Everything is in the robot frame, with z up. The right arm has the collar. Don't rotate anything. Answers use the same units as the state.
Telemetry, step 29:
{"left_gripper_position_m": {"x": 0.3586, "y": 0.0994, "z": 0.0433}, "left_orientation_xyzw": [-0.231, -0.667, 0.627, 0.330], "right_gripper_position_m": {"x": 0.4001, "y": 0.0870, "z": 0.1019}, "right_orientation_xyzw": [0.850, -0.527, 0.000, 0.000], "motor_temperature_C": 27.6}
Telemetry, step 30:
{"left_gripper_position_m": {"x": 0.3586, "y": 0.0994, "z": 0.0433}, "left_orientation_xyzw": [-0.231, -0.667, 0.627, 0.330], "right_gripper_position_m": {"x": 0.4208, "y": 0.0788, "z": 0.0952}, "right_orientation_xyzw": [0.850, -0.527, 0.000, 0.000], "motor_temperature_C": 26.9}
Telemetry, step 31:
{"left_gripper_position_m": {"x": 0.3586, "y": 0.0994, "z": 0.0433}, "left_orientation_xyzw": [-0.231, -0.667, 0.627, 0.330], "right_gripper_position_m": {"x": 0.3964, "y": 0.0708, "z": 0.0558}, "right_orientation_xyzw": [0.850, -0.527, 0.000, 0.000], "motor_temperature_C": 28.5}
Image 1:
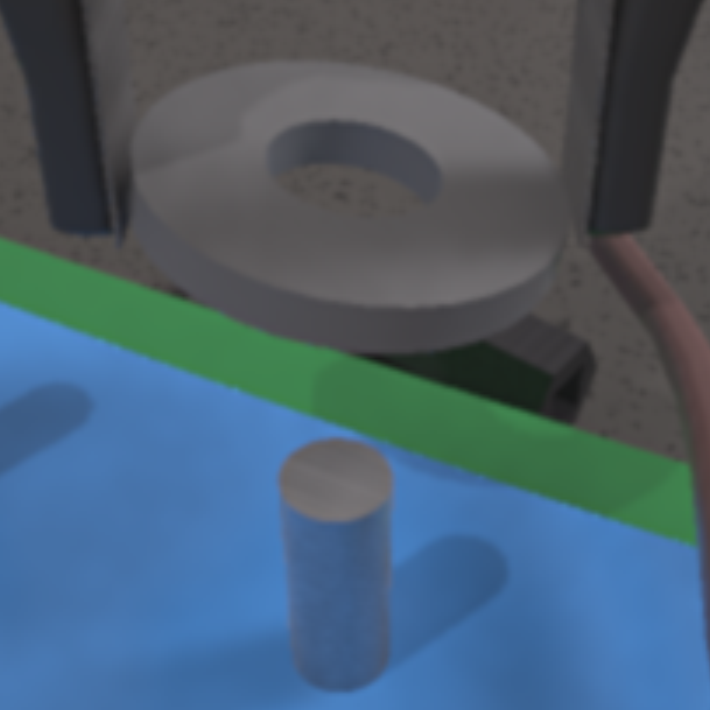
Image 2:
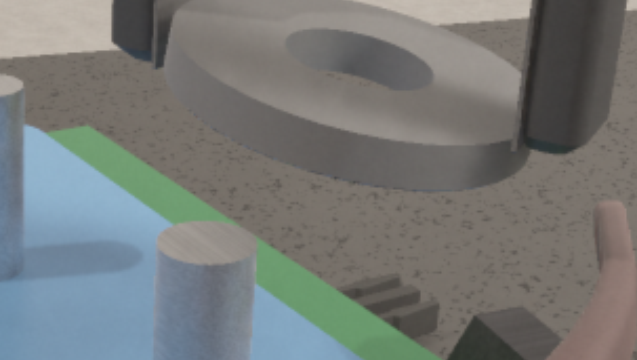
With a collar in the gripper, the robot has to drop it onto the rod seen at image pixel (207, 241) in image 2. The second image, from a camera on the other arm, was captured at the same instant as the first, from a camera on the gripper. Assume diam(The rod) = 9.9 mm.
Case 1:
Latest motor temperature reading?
28.5 C
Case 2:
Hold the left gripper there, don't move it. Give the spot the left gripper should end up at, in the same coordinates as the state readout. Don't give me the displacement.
{"x": 0.3586, "y": 0.0994, "z": 0.0433}
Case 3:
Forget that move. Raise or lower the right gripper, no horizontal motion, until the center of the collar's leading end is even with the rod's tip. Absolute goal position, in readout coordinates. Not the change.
{"x": 0.3964, "y": 0.0708, "z": 0.0496}
